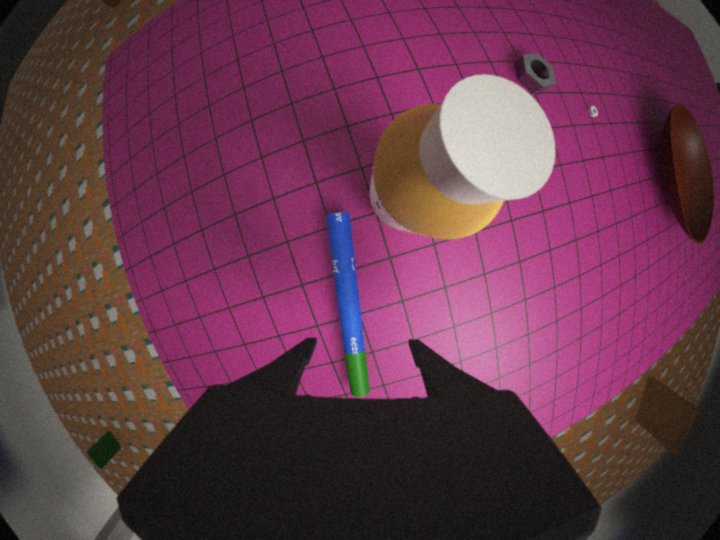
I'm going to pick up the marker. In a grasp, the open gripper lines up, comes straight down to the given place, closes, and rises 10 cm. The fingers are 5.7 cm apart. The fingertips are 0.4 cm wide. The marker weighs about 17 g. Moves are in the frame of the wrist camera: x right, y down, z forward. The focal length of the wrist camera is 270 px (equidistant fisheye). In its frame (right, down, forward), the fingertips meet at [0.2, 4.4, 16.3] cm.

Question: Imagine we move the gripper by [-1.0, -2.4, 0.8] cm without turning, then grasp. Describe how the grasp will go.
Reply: The fingers miss it, and close on air.
